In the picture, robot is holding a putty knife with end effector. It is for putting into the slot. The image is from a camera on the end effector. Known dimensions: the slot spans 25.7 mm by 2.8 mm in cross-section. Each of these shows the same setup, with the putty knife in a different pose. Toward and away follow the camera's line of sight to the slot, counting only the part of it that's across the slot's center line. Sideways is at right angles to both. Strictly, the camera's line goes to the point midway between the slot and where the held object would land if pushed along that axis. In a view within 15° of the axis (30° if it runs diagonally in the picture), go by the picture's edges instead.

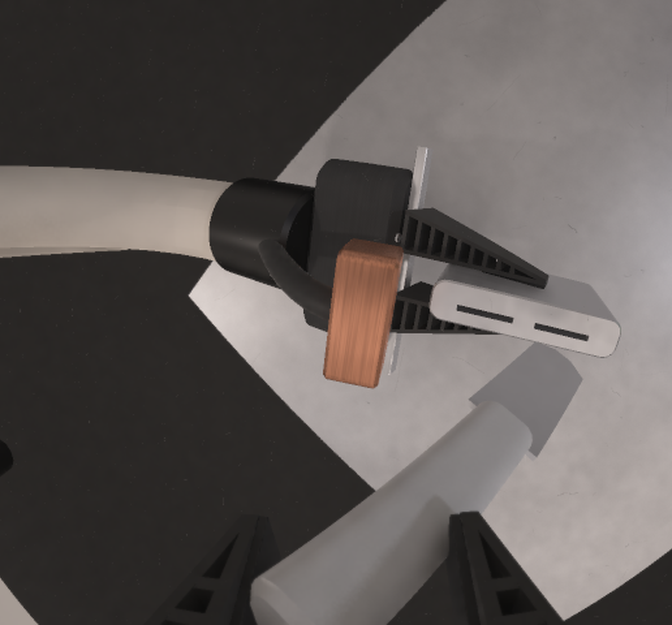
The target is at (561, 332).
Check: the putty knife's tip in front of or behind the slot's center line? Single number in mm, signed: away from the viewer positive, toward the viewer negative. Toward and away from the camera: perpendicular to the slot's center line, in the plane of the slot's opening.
4
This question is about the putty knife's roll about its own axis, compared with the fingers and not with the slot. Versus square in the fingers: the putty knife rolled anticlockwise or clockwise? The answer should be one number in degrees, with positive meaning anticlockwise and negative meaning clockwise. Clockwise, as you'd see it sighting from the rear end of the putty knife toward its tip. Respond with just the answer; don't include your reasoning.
-32.3
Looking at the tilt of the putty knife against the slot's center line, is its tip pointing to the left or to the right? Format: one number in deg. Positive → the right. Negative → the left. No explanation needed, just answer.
16.5
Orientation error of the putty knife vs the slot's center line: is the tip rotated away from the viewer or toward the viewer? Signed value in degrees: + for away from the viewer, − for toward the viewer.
12.5

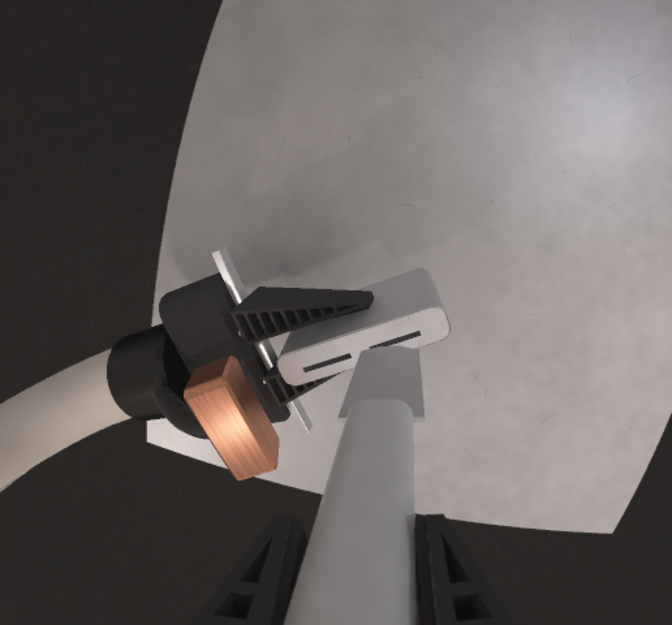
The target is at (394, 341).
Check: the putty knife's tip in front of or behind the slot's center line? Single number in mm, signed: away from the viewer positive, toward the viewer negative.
-5
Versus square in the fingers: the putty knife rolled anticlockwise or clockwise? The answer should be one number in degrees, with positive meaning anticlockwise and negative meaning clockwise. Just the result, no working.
-0.3
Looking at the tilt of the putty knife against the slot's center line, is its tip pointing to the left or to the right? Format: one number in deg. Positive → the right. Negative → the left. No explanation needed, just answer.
2.9
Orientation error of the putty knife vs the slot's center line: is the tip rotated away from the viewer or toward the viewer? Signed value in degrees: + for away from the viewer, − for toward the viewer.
9.5

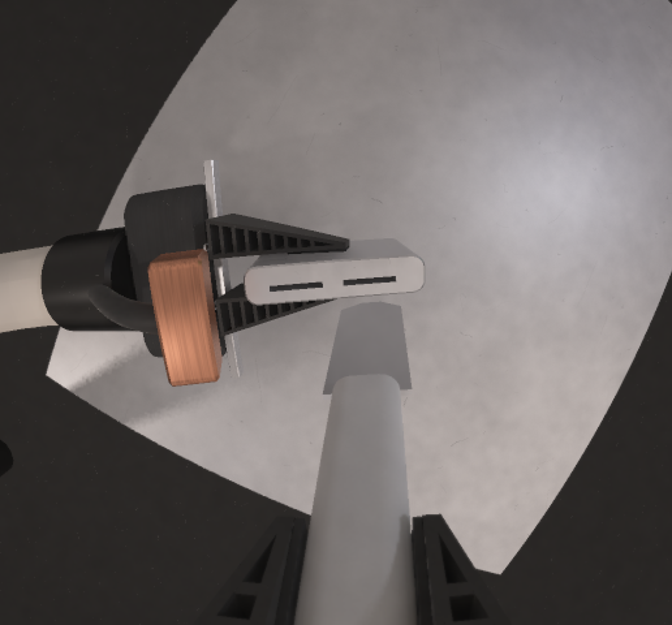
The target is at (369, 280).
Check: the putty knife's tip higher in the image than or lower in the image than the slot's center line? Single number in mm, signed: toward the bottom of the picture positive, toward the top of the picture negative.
4
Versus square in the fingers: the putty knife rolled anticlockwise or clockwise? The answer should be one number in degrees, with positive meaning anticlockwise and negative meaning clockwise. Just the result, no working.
1.8
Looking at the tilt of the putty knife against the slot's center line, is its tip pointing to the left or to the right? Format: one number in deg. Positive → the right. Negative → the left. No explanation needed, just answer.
7.3
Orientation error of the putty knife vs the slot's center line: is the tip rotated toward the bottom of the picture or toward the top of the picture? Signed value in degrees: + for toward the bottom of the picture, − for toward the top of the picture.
-4.5

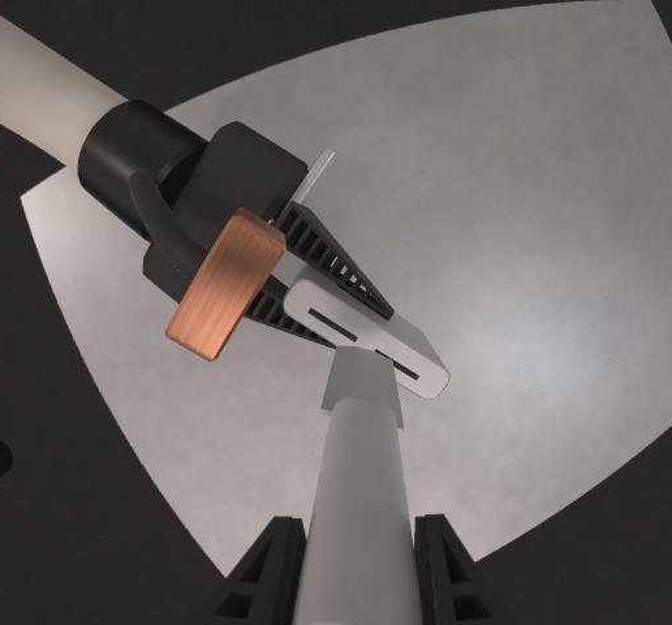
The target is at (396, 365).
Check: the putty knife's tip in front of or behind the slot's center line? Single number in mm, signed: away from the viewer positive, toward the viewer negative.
-15
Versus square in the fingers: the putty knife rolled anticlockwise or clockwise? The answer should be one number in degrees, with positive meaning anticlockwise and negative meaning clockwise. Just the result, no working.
-18.6
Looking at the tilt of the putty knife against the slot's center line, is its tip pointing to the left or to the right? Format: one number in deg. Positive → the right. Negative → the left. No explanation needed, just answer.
3.5
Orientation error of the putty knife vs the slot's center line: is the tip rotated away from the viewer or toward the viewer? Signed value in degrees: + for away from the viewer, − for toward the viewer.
4.1

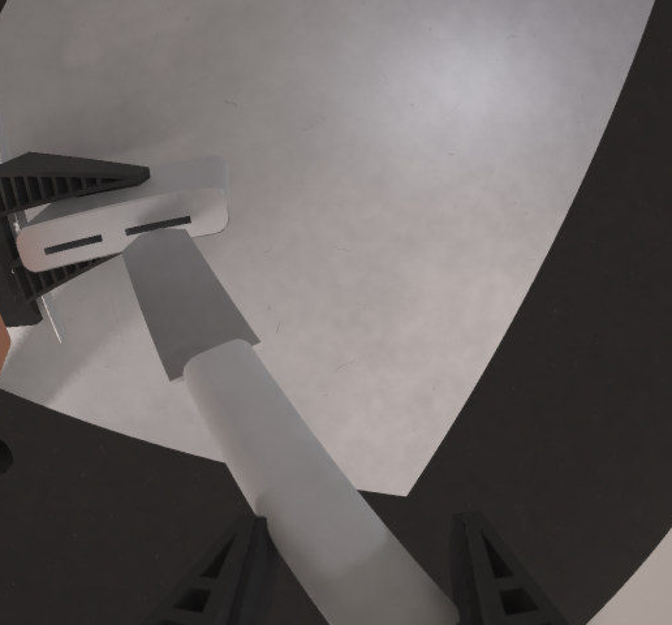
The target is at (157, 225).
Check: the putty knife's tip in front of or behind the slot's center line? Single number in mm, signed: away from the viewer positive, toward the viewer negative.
3
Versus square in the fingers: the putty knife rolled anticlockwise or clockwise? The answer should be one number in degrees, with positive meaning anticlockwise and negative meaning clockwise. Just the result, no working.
-8.4
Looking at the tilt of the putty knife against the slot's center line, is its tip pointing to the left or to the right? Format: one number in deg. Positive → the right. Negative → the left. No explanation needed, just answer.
-21.6

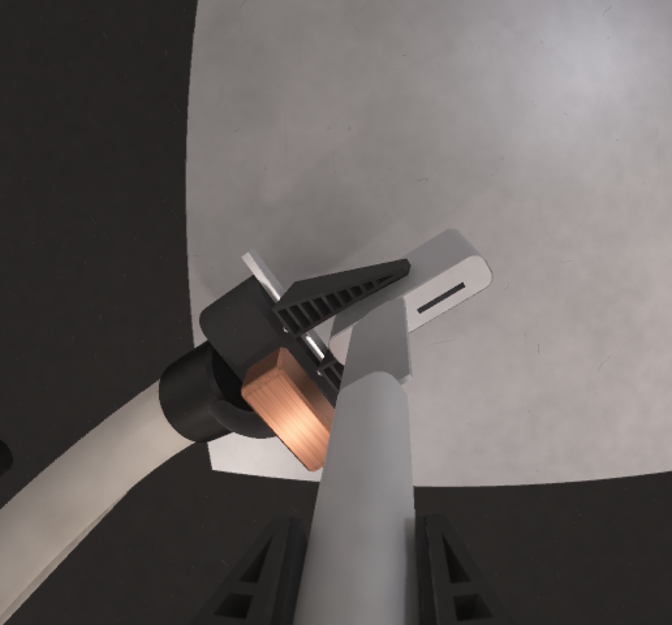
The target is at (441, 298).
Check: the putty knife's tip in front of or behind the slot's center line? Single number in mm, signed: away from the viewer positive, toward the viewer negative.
-9
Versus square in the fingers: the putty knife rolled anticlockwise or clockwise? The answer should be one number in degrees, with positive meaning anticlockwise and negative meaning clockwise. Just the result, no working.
30.1
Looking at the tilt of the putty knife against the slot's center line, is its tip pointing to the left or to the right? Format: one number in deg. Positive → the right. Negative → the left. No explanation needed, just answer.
1.2
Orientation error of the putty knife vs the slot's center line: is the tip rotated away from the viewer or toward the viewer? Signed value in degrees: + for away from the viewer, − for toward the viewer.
1.1

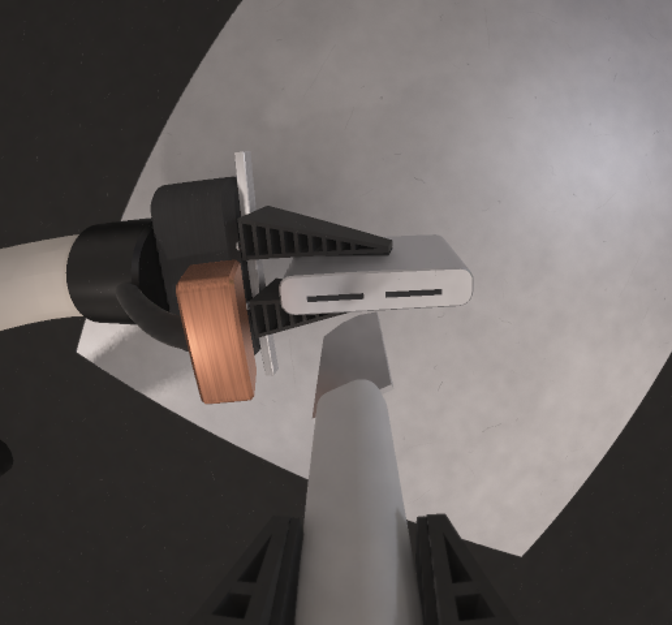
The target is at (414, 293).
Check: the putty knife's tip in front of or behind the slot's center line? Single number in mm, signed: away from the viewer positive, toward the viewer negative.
4
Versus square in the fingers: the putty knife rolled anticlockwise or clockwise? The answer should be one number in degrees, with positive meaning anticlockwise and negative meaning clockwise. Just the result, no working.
22.7
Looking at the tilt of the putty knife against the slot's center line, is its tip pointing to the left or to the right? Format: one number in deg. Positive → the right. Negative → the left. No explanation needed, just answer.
-1.9
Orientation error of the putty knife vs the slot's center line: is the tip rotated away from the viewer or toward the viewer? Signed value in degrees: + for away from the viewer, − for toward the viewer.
4.9

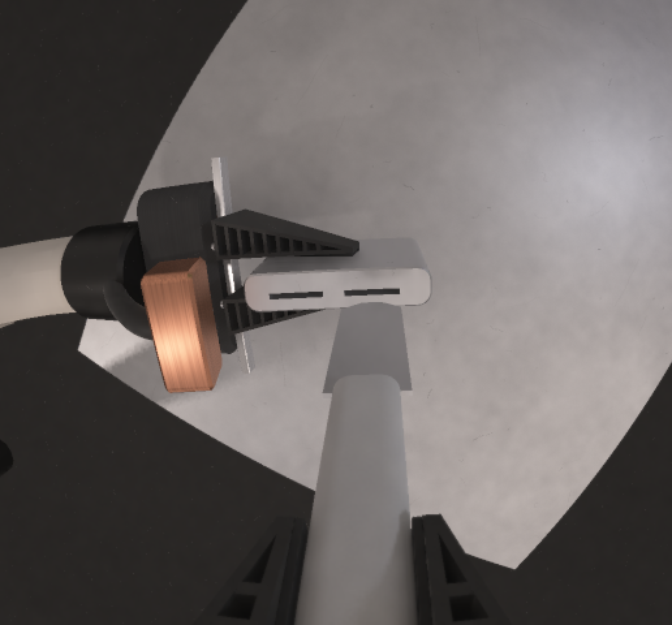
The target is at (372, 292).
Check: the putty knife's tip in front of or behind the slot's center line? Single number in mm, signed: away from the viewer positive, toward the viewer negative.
0
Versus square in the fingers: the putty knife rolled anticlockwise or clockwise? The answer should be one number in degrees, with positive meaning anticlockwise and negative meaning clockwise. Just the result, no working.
0.0
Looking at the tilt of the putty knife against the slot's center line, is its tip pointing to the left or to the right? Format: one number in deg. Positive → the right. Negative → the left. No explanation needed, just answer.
0.0
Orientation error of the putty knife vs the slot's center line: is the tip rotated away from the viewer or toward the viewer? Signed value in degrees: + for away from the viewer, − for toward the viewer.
0.0
